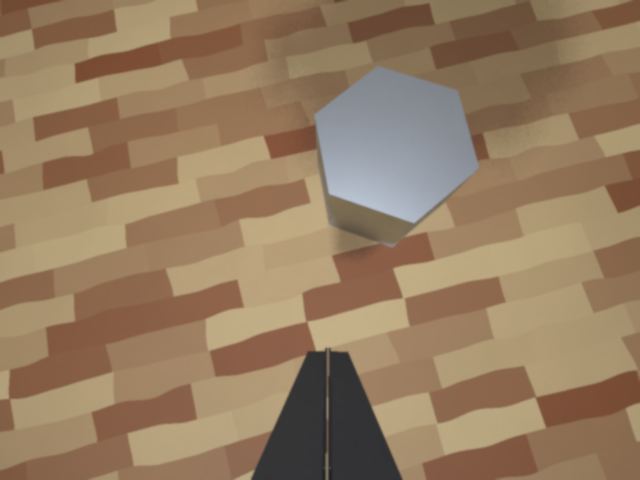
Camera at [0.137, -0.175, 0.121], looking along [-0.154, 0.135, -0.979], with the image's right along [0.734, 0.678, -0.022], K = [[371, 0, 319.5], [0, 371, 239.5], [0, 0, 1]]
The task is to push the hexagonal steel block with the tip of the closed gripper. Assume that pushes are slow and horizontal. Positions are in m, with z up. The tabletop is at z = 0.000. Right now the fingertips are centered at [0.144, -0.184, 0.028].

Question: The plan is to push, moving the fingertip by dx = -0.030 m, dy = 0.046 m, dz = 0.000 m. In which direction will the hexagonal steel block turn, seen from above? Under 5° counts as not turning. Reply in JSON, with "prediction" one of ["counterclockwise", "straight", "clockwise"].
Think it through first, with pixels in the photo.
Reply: The push goes from [327, 366] to [361, 156].
In the photo, it goes mostly up.
The center of mass is at [385, 165]. Projected to the push's height, it's at [392, 148].
The push's line passes left of the center of mass.
Pushing up, left of the center of mass, turns it clockwise.
Answer: {"prediction": "clockwise"}

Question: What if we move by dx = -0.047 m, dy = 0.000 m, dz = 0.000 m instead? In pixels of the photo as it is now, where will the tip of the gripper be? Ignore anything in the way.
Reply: [194, 237]
